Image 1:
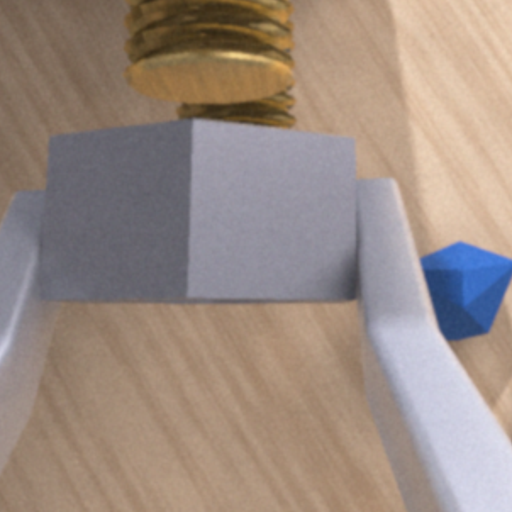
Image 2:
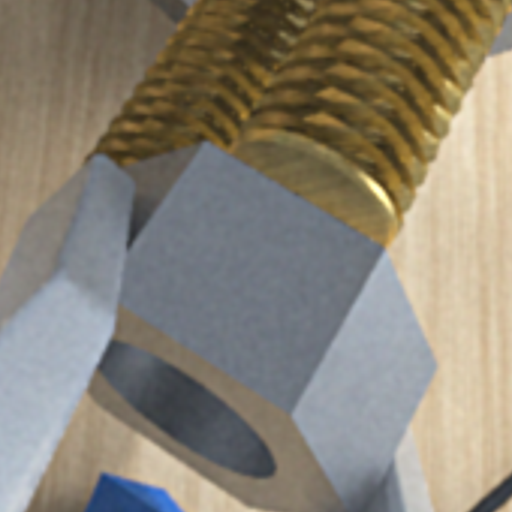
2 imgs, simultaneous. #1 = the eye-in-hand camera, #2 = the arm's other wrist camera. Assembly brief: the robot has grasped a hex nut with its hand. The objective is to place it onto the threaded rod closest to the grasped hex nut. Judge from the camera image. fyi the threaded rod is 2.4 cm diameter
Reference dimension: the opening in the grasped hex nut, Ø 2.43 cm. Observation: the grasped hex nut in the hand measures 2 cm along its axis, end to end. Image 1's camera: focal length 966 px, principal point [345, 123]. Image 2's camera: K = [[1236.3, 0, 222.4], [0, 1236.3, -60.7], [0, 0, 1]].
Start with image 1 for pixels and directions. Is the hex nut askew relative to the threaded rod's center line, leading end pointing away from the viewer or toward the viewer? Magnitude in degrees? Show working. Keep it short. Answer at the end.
If it were straight, the hex nut would be seen about 79° from end-on
It's seen about 80° from end-on
Its rear end leans 80 - 79 = 1° away from the viewer, so its leading end points toward the viewer
So: 1° toward
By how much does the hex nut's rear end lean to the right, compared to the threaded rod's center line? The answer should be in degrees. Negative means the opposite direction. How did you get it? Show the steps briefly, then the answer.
Leading end at [211, 150]
20 mm back along its center line: [207, 298]
If it were straight, that would be at [213, 298]
The difference has a component of 5.7 px to the left
At about 7.59 px/mm, that's 5.7 / 7.59 = 0.8 mm
Its rear end leans asin(0.8 / 20) = 2° that way, so its leading end points to the right
So: -2
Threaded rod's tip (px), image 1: [210, 84]
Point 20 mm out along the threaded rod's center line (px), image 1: [211, 228]
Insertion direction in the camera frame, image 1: [-0.04, -0.98, 0.22]
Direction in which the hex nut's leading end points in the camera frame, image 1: [0.00, -0.98, 0.20]
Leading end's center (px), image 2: [273, 261]
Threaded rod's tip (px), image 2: [307, 198]
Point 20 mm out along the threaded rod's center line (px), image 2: [229, 337]
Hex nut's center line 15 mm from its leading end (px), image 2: [206, 368]
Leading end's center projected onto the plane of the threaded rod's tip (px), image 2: [308, 199]
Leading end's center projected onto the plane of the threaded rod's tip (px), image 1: [211, 84]
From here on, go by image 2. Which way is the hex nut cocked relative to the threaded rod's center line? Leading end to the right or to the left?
Right
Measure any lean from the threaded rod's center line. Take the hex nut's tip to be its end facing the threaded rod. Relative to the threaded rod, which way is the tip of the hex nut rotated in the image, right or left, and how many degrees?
Right, 3 degrees
